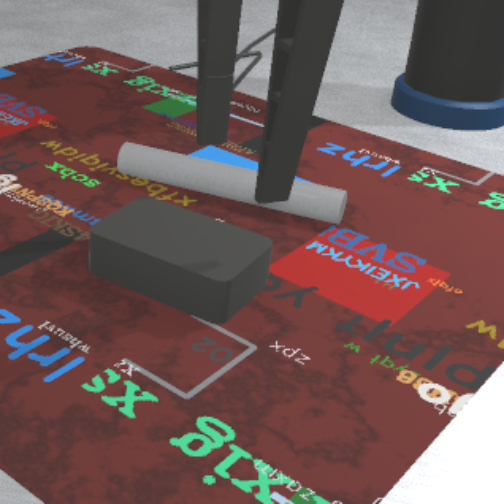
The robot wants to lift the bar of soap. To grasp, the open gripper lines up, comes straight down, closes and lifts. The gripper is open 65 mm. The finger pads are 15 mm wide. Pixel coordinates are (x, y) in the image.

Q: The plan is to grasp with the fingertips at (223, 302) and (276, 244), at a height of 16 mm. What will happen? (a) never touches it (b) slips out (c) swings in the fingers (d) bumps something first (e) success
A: e
